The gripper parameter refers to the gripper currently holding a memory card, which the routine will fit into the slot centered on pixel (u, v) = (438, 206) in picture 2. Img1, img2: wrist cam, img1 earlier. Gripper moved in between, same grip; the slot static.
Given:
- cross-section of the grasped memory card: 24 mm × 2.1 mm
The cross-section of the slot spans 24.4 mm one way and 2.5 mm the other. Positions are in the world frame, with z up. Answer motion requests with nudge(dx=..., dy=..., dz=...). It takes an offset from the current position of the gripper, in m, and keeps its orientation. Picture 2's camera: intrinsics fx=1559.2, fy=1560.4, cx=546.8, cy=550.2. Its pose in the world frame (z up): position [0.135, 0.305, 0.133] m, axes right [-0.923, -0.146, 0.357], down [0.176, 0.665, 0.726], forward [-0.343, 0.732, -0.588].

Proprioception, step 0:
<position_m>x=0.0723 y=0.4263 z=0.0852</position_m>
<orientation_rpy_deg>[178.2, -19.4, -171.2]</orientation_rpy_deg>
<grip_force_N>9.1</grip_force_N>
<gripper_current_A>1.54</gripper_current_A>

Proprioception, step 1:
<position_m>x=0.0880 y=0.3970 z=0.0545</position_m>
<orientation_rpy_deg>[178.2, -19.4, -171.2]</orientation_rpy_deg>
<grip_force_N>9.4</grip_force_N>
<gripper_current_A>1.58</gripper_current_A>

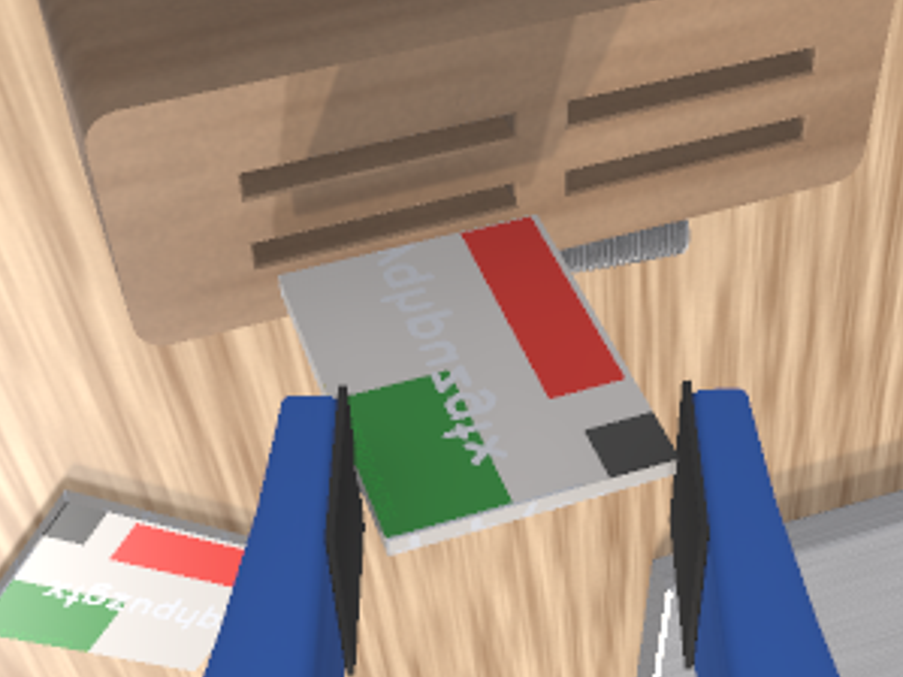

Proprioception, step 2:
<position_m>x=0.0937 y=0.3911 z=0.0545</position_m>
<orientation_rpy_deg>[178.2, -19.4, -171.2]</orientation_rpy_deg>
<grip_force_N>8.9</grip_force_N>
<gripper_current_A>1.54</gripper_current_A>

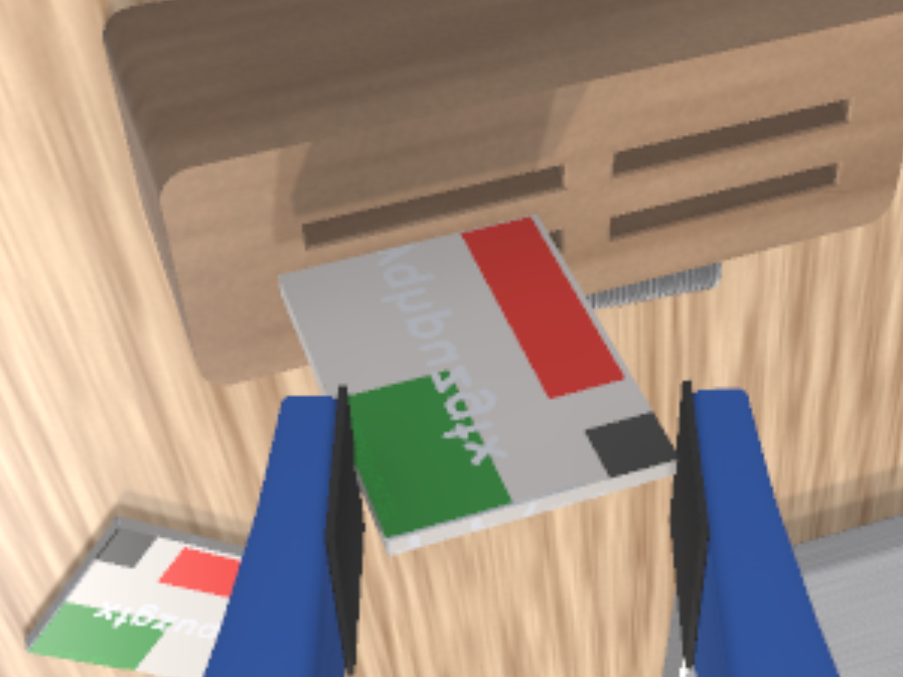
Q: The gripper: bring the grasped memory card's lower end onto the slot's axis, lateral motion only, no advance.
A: nudge(dx=-0.0033, dy=-0.0026, dz=0.0000)

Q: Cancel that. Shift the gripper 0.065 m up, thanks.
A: nudge(dx=0.0000, dy=0.0000, dz=0.0650)

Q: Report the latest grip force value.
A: 8.9 N
